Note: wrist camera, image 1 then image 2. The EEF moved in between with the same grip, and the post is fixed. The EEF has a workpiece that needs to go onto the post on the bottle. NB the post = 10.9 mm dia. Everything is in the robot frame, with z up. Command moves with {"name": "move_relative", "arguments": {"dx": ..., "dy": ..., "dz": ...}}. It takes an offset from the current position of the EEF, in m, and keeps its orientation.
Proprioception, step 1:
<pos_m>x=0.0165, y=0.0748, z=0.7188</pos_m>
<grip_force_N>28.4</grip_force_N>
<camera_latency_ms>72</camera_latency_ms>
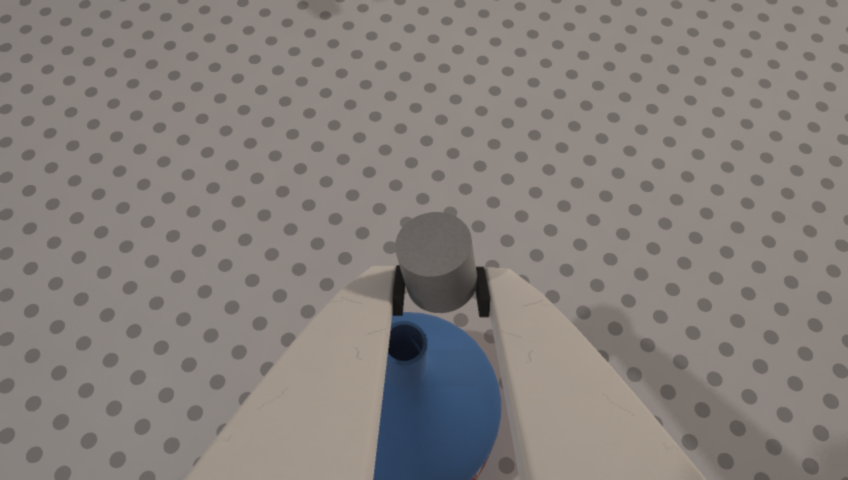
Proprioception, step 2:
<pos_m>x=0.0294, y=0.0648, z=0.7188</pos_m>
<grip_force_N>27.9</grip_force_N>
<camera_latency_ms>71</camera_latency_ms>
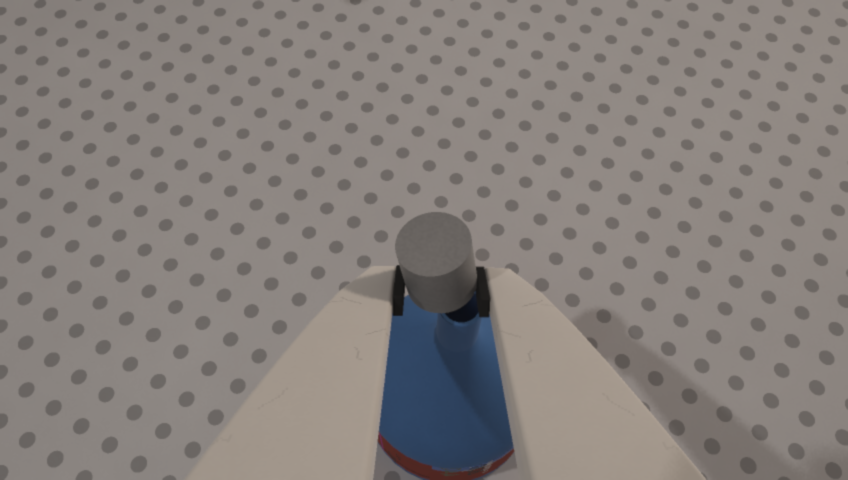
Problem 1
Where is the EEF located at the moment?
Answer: x=0.0294, y=0.0648, z=0.7188
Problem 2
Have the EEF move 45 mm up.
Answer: {"name": "move_relative", "arguments": {"dx": 0.0000, "dy": 0.0000, "dz": 0.0450}}
